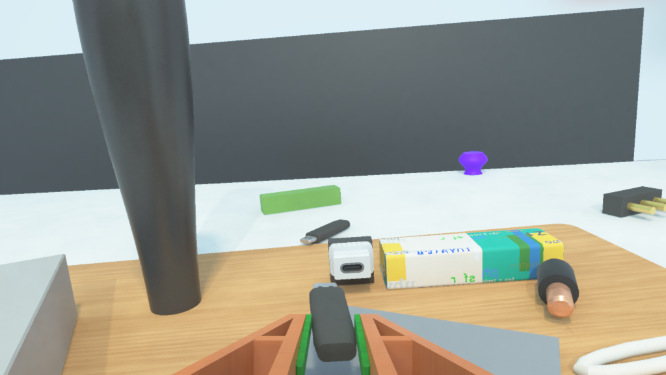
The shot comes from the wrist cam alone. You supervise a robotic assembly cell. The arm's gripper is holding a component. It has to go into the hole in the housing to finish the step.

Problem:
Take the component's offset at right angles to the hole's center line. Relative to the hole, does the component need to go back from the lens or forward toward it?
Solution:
Back from the lens, 9.5 mm.

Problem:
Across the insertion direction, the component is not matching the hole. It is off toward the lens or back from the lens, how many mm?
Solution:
Toward the lens, 9.5 mm.

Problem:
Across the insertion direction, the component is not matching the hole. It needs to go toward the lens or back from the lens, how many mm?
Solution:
Back from the lens, 9.5 mm.

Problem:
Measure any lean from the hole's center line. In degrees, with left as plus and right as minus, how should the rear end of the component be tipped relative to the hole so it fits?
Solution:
+5.3°

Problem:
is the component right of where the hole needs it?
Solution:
no

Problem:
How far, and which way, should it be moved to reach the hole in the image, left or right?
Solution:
10.7 mm right

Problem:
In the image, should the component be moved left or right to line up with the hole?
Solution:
Right
